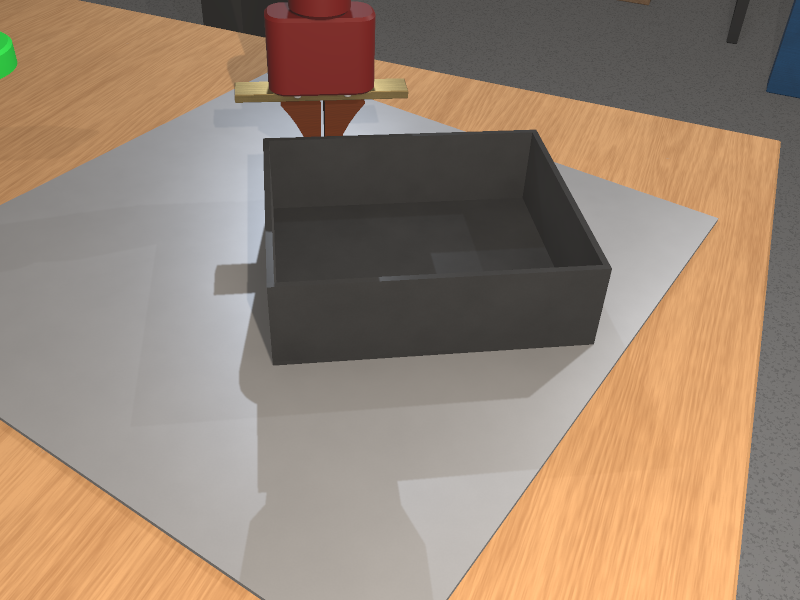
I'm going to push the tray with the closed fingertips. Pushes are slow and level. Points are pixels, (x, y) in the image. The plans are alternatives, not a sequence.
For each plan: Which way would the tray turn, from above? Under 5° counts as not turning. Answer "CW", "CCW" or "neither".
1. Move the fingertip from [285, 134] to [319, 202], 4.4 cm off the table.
CCW
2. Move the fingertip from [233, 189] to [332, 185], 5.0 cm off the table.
CW
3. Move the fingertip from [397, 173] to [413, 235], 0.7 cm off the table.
neither
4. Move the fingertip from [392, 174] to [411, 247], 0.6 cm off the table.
neither
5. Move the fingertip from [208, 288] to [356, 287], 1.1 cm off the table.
CCW
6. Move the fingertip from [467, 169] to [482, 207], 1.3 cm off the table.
CW
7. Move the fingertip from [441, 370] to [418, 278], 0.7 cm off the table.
neither
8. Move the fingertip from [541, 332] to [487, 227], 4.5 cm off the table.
CCW
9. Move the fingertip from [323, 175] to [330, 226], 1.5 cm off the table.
CCW
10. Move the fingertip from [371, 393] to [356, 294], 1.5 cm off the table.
CW
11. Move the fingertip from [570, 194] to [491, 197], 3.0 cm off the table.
CCW
